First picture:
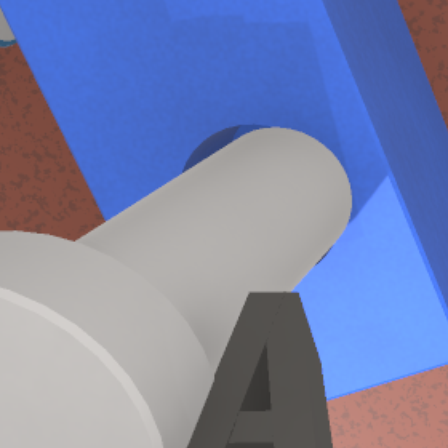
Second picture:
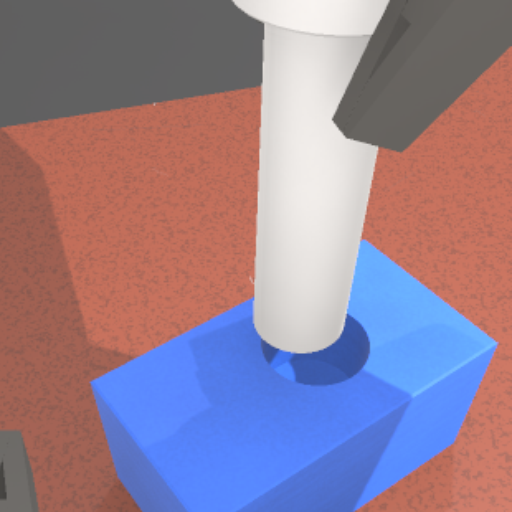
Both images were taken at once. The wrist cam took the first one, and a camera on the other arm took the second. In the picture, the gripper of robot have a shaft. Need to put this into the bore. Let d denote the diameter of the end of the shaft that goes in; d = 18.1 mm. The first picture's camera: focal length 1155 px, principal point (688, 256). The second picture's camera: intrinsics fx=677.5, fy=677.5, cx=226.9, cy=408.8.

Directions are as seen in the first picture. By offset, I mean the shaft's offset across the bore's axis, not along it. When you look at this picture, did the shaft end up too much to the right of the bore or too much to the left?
right

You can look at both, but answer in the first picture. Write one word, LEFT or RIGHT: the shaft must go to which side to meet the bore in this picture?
LEFT

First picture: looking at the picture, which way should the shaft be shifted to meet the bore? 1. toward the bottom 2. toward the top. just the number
1
